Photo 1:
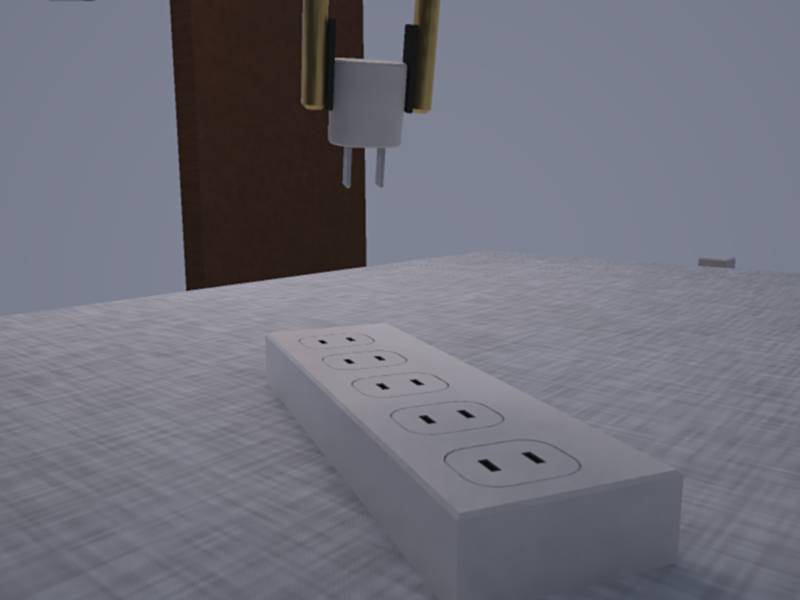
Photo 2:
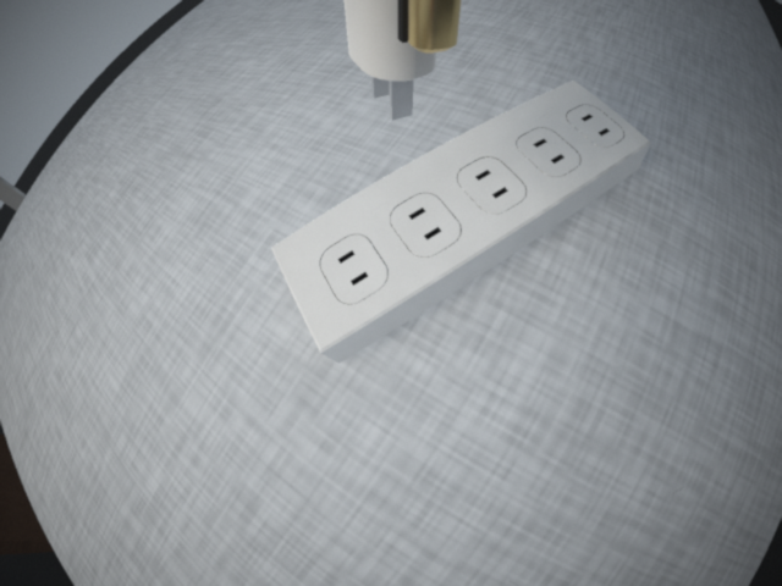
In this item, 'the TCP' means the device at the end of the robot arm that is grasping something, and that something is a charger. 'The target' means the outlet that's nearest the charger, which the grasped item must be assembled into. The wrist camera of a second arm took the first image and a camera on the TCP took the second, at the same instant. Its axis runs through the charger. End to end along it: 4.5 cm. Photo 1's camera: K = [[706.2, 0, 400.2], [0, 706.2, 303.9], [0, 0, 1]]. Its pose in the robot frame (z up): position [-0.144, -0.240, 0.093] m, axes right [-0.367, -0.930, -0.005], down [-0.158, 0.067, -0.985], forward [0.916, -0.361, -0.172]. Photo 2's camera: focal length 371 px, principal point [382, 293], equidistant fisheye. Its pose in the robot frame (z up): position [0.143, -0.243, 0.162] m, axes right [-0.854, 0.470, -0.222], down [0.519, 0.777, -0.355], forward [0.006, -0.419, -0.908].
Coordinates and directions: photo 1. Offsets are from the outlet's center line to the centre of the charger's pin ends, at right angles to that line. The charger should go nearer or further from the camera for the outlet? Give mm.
Nearer, 0.9 mm.
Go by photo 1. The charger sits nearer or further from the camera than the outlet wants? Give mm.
Further, 0.9 mm.
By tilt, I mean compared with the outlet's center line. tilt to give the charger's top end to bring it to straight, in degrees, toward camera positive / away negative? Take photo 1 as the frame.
-12°
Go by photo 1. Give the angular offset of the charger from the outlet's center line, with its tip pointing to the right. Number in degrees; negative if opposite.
-4
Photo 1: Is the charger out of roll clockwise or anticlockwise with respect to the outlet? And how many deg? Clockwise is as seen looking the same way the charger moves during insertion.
Clockwise, 5°
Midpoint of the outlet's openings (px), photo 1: [364, 359]
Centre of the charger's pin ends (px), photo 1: [362, 186]
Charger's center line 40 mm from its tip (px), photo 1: [368, 75]
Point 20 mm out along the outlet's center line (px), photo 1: [363, 309]
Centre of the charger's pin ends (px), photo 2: [391, 106]
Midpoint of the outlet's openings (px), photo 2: [424, 223]
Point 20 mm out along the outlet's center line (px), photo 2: [418, 196]
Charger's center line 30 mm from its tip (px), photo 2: [390, 12]
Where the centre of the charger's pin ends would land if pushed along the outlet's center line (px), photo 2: [422, 223]
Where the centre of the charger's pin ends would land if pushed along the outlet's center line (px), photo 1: [365, 359]
